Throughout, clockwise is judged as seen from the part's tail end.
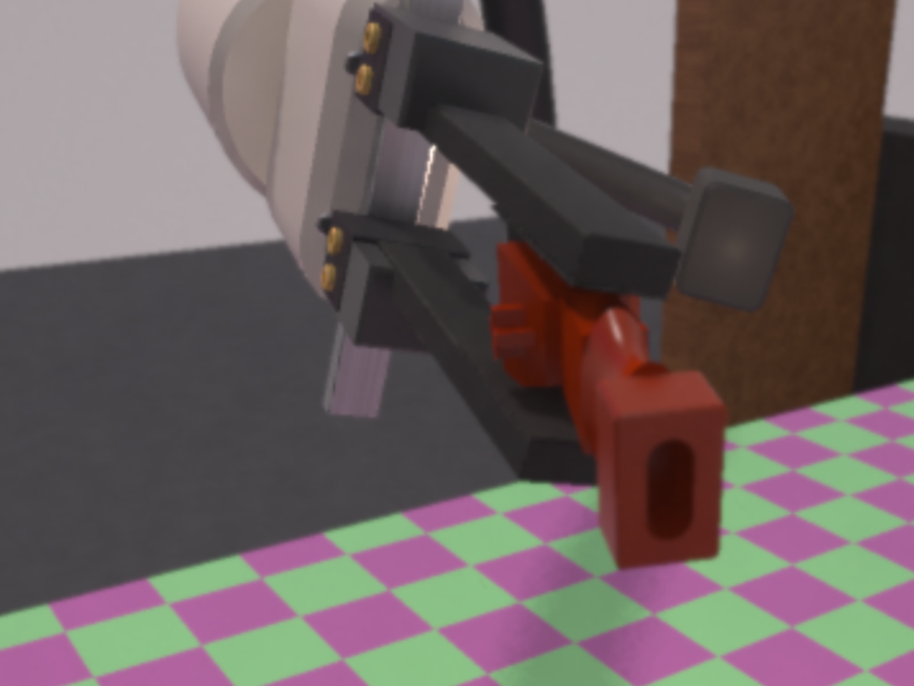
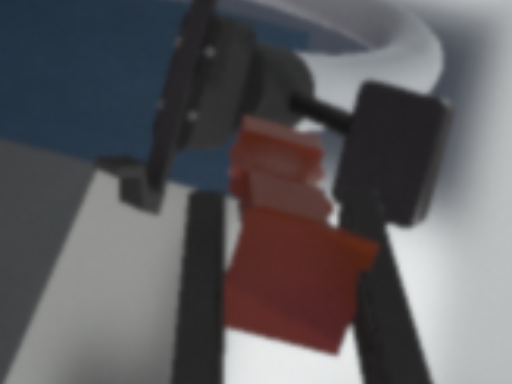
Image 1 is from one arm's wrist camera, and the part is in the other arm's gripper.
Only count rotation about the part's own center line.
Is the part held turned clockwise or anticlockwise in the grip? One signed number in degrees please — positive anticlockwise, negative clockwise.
-17
